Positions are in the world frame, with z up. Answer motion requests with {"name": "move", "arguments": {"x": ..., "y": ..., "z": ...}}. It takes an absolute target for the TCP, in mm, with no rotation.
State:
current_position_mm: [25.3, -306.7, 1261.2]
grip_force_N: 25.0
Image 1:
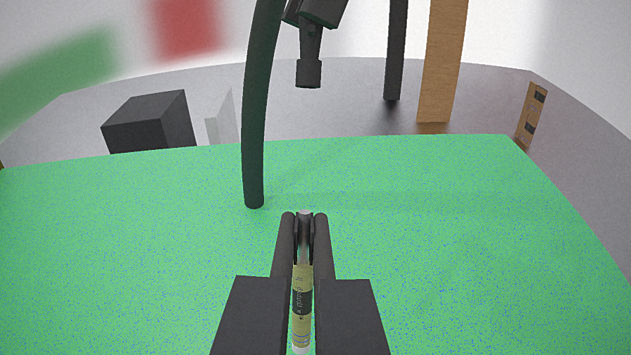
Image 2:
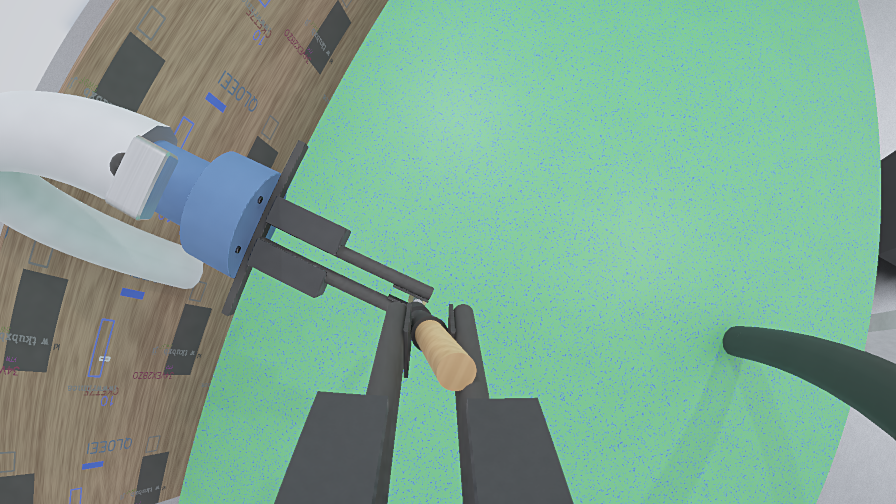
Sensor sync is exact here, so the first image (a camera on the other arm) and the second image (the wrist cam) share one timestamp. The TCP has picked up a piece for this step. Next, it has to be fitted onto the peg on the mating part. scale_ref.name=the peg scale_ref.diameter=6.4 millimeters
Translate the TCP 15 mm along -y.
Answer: {"name": "move", "arguments": {"x": 25.3, "y": -321.7, "z": 1261.2}}
